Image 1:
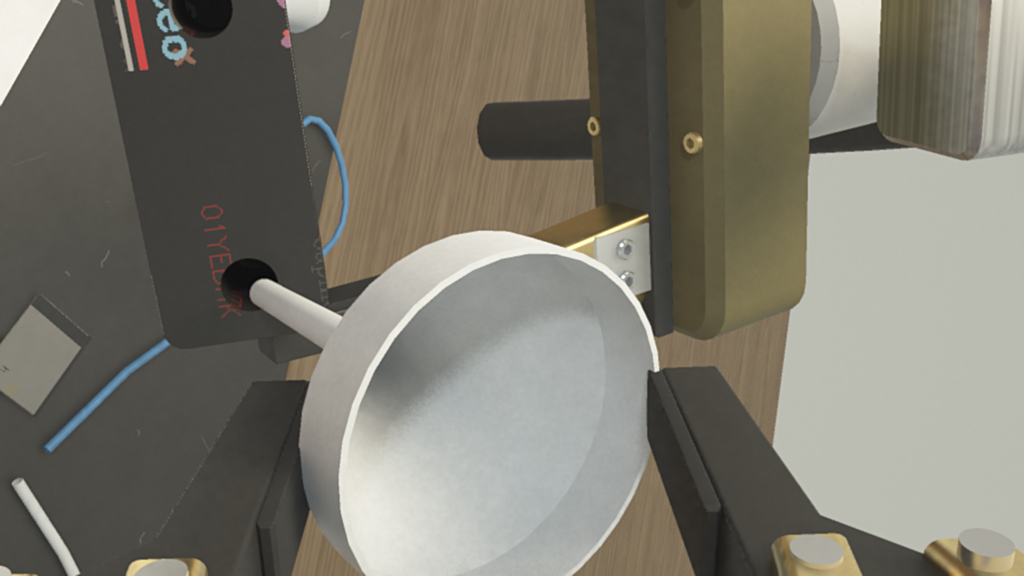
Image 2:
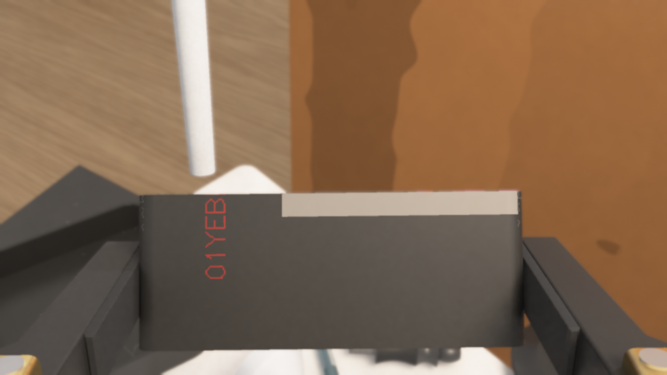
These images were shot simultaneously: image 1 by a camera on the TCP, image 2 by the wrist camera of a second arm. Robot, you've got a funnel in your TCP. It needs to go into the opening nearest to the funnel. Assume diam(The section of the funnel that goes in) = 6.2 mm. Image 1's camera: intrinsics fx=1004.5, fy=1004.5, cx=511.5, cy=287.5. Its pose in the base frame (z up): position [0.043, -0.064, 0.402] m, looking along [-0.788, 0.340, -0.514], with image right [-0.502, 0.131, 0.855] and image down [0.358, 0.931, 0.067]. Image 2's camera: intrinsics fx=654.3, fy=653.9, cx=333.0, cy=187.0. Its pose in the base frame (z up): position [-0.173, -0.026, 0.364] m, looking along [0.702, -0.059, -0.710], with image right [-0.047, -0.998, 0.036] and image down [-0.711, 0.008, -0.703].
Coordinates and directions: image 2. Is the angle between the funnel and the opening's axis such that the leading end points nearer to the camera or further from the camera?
Further

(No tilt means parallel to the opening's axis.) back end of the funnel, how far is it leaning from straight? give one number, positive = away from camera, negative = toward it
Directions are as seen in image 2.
-24°

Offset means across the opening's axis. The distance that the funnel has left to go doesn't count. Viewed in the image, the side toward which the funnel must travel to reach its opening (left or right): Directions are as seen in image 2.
Right

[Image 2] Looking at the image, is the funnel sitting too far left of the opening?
Yes

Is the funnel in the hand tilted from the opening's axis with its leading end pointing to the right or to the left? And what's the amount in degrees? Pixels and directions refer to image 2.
Right, 4°

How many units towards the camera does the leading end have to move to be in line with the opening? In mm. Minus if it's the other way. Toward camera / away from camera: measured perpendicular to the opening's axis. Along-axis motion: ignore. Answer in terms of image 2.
-2

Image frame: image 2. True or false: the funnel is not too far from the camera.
True
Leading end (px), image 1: (263, 292)
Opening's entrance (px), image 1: (249, 284)
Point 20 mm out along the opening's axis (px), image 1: (245, 322)
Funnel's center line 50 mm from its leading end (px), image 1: (402, 373)
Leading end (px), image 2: (202, 171)
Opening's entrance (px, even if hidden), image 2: (206, 196)
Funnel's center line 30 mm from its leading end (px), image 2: (189, 19)
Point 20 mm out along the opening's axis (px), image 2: (206, 99)
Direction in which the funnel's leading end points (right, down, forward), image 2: [0.01, 0.93, 0.37]
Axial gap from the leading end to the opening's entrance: 5 mm
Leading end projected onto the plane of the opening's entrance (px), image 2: (202, 195)
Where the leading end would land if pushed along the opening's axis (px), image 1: (263, 284)

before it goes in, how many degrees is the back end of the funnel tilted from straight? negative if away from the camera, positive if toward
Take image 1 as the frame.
+6°

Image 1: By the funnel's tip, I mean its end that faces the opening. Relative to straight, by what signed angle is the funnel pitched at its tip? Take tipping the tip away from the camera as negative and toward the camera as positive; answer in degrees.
-6°

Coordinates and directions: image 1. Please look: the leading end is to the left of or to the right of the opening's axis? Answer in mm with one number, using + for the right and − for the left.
+3

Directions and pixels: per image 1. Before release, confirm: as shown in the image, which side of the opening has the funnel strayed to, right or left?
Right
